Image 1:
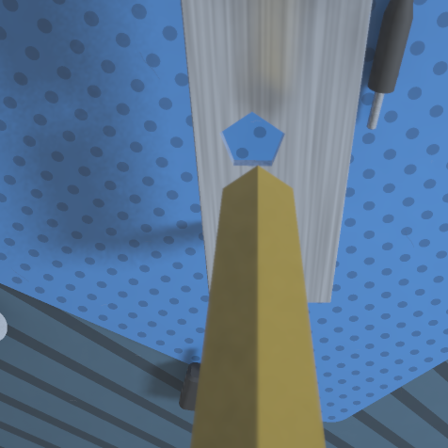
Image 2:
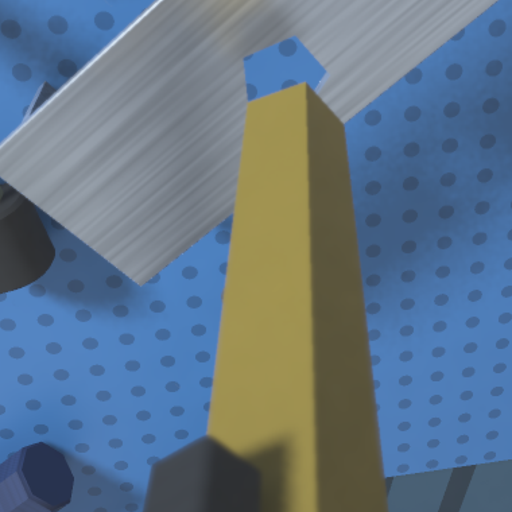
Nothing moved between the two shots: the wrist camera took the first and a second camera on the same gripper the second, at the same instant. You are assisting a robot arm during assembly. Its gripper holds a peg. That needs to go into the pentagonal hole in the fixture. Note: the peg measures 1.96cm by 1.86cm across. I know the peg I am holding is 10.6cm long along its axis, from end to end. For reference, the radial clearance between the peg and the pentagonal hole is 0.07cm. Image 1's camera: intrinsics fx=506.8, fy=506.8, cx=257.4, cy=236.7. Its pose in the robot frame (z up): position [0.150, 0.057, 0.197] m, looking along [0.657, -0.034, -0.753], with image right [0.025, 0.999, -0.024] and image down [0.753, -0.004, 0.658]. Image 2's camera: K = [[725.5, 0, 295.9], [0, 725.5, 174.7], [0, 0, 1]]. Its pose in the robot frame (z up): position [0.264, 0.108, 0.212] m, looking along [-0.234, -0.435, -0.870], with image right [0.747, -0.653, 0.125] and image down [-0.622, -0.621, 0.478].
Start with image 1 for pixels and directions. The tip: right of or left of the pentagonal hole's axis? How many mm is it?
2.5 mm right
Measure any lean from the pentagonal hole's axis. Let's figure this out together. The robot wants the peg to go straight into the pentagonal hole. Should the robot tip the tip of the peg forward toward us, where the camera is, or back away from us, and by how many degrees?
Forward toward us, 8 degrees.
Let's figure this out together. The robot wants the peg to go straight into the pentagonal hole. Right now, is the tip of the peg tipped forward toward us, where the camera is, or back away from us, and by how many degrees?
Back away from us, 8 degrees.
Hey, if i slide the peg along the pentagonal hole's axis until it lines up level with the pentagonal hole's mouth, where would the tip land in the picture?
(259, 143)
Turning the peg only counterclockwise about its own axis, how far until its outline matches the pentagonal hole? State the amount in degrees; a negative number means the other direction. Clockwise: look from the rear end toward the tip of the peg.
0
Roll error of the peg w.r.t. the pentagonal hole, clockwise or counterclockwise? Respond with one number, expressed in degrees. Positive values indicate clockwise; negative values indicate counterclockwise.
0
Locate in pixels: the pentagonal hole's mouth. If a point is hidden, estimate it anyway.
(252, 142)
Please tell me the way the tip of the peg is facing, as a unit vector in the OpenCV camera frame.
[0.00, -0.54, 0.84]
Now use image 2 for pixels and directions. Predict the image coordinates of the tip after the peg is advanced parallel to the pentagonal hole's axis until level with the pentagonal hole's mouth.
(277, 72)
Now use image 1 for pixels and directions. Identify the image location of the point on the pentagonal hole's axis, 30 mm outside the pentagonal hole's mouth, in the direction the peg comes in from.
(249, 197)
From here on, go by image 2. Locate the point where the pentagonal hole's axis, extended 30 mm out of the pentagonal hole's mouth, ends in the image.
(300, 134)
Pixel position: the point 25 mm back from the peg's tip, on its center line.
(291, 195)
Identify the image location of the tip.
(292, 124)
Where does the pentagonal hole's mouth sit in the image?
(283, 80)
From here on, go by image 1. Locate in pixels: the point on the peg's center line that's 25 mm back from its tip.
(257, 245)
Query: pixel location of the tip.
(257, 196)
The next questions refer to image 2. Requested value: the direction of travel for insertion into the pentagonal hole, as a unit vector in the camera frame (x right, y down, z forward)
[-0.12, -0.48, 0.87]
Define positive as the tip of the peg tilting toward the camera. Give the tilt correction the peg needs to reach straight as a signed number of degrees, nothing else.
-2
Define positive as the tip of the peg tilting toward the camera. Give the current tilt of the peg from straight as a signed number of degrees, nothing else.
2
